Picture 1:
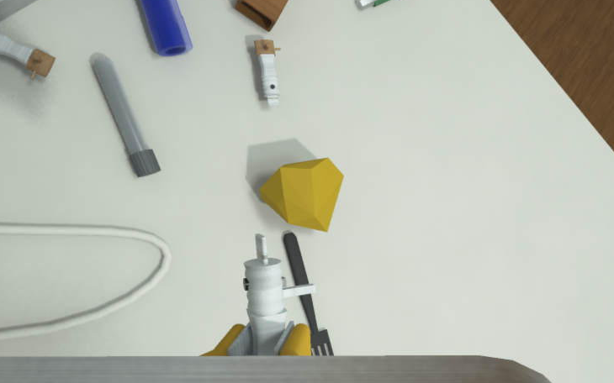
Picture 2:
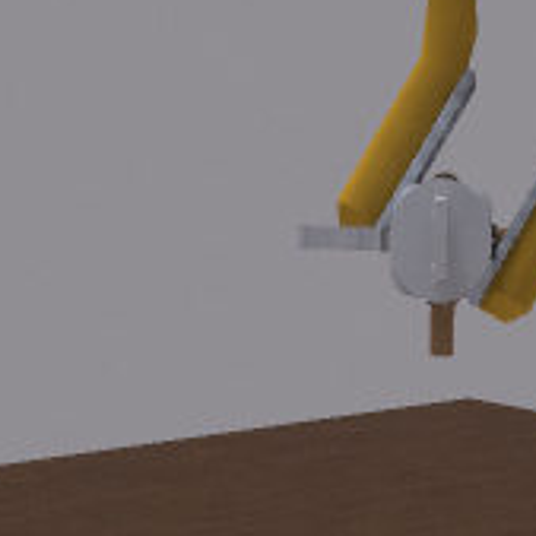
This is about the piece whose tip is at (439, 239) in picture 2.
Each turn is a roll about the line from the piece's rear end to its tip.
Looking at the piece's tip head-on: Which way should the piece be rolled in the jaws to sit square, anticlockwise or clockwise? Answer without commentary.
clockwise
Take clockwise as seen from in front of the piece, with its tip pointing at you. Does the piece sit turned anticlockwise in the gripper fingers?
yes
